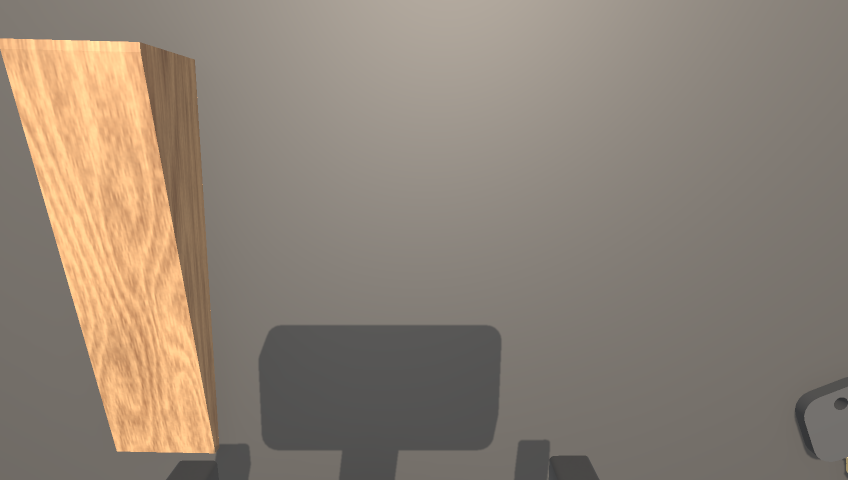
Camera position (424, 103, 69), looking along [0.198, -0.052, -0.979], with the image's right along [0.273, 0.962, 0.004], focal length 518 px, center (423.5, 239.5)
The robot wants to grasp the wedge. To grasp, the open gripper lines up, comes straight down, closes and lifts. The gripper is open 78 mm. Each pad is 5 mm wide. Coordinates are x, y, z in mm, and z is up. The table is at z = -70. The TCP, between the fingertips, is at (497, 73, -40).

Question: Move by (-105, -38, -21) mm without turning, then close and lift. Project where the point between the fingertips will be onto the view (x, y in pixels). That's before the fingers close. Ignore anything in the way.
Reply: (113, 79)

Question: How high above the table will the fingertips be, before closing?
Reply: 10 mm

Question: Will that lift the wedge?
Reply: Yes

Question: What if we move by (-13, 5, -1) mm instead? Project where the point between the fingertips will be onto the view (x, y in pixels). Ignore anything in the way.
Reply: (389, 415)
